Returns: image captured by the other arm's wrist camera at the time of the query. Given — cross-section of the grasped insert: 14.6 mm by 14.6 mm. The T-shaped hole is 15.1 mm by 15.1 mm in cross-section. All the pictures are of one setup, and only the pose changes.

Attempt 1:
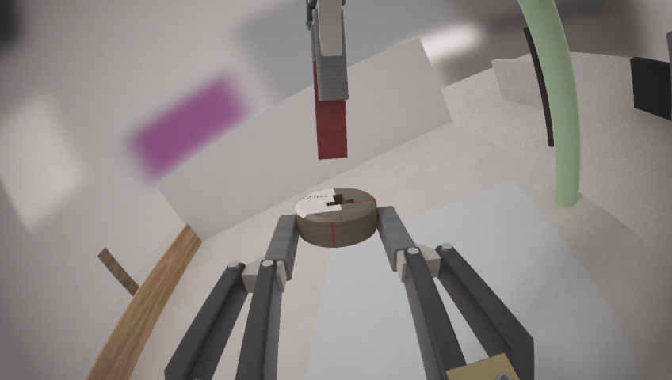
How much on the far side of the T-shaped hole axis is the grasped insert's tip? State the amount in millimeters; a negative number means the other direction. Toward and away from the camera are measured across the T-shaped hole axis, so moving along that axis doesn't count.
0.9
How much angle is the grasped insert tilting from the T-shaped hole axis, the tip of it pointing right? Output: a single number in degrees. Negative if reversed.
-2
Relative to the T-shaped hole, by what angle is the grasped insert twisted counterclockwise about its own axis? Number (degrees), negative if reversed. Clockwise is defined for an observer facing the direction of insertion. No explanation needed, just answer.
0
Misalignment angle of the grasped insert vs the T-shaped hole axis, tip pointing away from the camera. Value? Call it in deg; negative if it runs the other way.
-3
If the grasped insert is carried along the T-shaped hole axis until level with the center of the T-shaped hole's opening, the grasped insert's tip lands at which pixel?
(335, 198)
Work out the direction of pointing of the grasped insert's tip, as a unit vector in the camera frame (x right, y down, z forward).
[0.05, 0.96, 0.29]

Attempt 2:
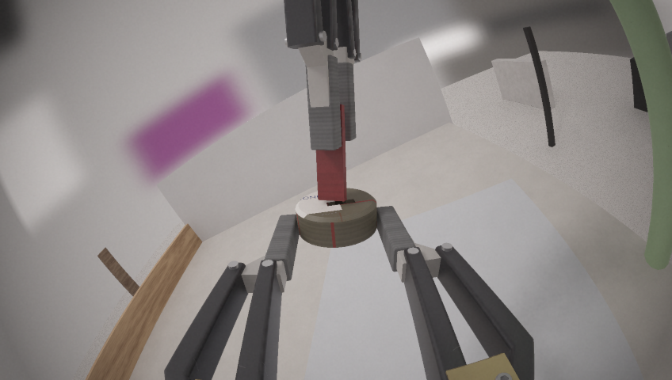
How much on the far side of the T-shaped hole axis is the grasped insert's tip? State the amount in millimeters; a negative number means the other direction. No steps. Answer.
-1.0
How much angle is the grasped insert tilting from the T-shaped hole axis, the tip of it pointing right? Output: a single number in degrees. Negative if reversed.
-3
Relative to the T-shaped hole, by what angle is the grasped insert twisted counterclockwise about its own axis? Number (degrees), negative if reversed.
-28
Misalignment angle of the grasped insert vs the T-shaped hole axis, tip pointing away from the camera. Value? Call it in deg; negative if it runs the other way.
-9
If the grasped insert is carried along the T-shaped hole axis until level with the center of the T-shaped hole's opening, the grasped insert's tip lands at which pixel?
(335, 200)
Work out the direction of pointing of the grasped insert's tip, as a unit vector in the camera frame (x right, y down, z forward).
[0.03, 0.98, 0.18]

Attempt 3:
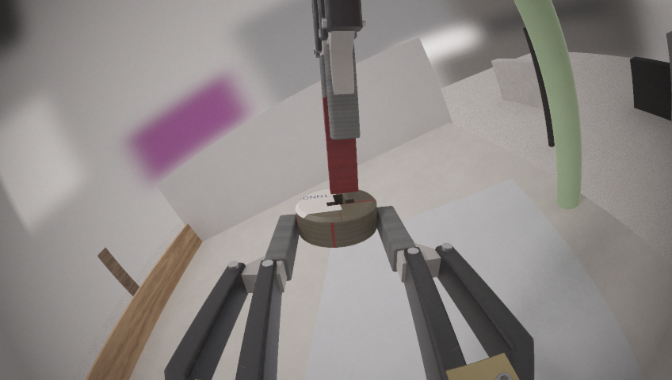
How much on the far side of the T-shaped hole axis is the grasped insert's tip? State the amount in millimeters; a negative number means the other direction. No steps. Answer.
0.5
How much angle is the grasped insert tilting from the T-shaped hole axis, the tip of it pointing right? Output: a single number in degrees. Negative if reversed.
0
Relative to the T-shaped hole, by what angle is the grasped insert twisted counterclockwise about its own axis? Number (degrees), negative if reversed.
-2
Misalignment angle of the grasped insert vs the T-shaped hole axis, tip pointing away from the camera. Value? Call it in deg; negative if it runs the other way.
-1
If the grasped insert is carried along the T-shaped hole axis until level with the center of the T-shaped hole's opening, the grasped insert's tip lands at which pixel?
(343, 198)
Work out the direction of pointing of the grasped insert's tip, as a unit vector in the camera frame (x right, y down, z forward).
[0.07, 0.95, 0.32]

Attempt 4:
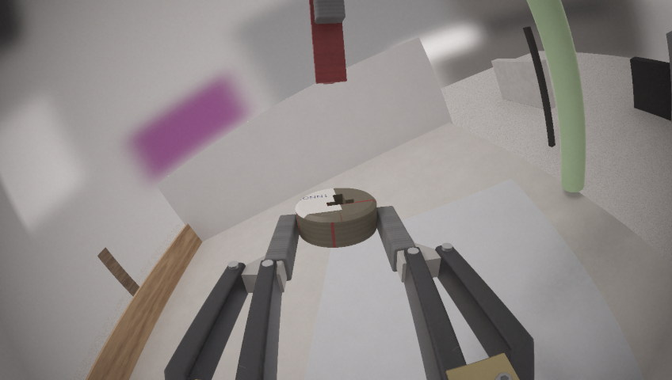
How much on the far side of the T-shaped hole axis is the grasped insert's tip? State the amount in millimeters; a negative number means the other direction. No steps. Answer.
0.0
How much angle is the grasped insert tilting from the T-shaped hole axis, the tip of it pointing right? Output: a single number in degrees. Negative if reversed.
0
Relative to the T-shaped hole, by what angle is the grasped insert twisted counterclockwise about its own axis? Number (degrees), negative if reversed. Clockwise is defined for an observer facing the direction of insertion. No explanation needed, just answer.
0
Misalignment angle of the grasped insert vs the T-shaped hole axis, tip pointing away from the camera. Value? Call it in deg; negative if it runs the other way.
0
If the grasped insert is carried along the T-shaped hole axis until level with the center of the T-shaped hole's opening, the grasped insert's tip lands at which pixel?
(339, 199)
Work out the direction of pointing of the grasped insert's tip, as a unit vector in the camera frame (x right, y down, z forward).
[0.08, 0.94, 0.34]

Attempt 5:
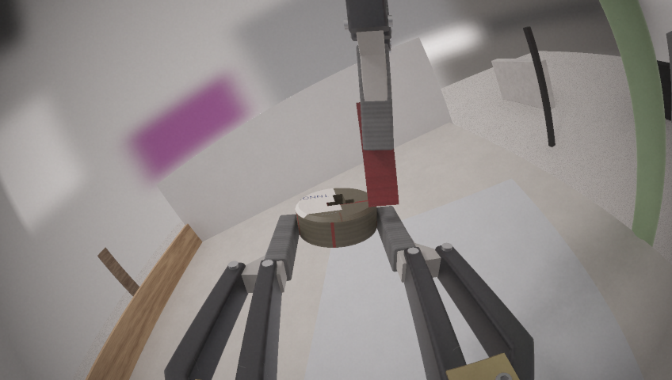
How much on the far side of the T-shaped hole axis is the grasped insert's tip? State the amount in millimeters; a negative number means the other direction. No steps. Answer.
-12.9
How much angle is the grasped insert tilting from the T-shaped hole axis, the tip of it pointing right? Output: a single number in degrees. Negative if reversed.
4
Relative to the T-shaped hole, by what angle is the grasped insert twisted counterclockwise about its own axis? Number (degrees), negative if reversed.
-19
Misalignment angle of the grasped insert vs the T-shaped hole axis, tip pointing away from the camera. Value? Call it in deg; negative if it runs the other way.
-8
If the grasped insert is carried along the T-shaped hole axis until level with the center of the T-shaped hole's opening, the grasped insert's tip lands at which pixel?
(384, 206)
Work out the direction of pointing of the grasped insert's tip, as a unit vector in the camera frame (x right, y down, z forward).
[0.13, 0.97, 0.20]

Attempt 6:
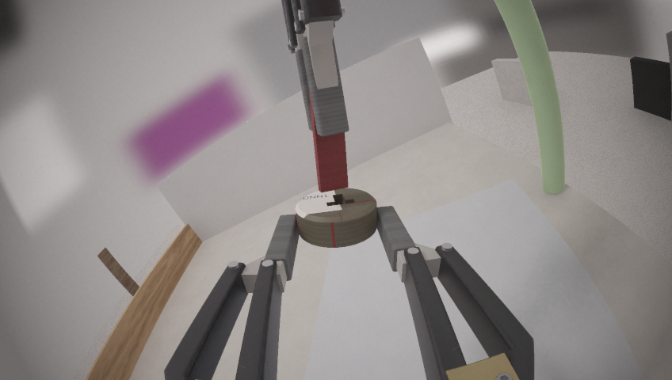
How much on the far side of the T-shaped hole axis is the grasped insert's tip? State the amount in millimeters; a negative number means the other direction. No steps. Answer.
-3.5
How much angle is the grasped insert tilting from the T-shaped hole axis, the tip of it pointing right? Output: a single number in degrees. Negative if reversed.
0
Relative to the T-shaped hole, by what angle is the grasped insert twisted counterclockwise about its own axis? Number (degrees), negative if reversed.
12
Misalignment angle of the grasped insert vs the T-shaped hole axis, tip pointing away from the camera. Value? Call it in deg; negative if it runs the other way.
0
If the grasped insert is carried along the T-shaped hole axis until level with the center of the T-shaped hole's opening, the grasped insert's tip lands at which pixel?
(331, 202)
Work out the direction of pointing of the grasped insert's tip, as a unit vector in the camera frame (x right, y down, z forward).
[0.08, 0.94, 0.34]

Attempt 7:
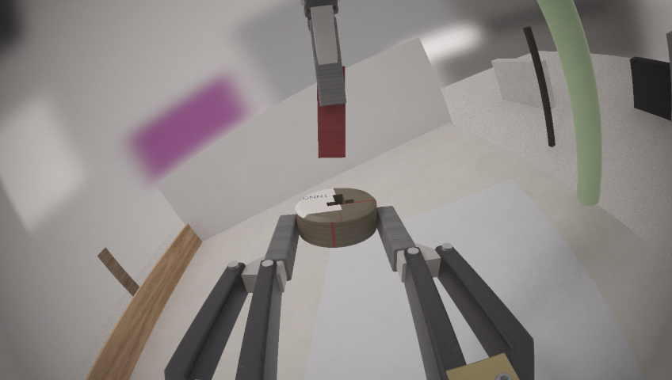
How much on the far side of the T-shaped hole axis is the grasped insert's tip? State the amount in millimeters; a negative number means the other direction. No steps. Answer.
10.4
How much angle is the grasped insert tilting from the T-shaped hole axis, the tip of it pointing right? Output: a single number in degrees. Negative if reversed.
-4
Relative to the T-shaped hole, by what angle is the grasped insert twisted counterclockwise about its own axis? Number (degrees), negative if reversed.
-6
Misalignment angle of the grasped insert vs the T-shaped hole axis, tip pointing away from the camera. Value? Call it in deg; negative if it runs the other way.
-3
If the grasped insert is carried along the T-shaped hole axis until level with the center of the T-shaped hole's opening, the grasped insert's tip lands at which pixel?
(334, 192)
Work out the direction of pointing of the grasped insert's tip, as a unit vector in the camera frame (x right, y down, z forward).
[0.01, 0.96, 0.29]

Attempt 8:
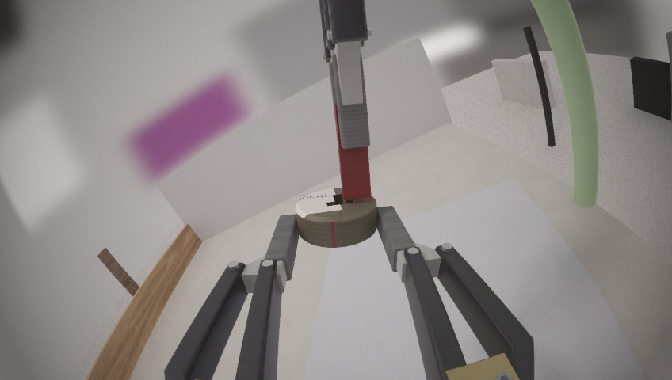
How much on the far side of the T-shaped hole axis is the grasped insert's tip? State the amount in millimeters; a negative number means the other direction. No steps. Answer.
-1.1
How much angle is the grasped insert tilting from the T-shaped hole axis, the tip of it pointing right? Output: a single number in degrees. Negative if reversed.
1
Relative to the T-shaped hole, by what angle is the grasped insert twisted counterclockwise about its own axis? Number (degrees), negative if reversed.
0
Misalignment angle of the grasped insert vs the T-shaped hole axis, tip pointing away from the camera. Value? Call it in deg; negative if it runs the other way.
-7
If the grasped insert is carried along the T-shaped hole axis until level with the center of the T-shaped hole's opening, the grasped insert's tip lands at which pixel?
(355, 198)
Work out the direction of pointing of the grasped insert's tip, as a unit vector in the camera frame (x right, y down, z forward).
[0.09, 0.97, 0.22]
